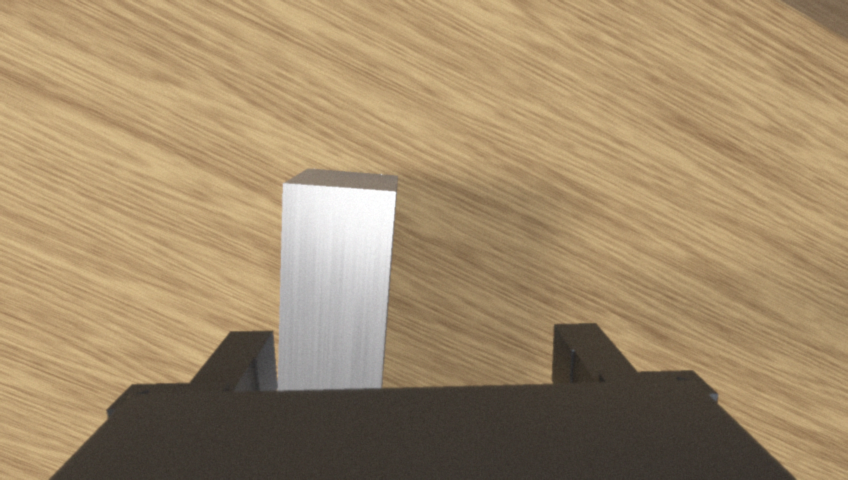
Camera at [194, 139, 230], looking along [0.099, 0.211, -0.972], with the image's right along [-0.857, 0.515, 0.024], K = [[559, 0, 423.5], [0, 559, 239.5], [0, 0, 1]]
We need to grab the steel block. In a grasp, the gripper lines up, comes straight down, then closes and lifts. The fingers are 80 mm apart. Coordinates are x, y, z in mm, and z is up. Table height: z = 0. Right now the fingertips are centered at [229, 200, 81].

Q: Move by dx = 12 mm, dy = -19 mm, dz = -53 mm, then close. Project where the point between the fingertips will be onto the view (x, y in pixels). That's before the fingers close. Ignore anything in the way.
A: [359, 269]

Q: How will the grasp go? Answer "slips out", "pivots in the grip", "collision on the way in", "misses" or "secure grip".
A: pivots in the grip

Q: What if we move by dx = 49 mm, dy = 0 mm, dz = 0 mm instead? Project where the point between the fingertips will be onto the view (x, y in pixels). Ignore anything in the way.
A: [274, 435]

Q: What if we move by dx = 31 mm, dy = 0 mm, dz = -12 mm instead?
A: [330, 387]

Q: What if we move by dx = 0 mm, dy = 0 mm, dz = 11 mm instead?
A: [415, 373]
